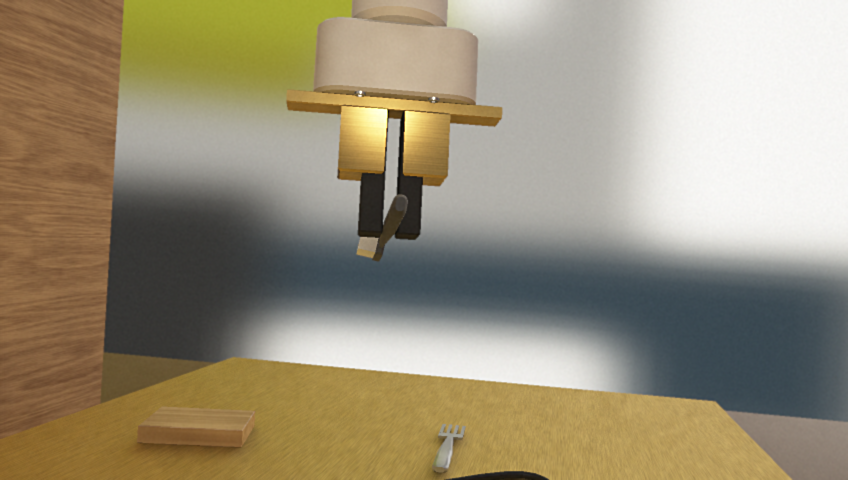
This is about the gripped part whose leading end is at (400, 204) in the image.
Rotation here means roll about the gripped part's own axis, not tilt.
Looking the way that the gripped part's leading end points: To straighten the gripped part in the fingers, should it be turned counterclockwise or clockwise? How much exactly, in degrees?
clockwise, 9.9°

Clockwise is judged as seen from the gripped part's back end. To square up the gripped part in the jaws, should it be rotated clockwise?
yes

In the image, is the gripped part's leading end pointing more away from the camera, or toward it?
toward

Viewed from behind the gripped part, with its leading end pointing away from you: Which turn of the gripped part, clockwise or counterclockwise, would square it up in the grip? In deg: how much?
clockwise, 9.9°
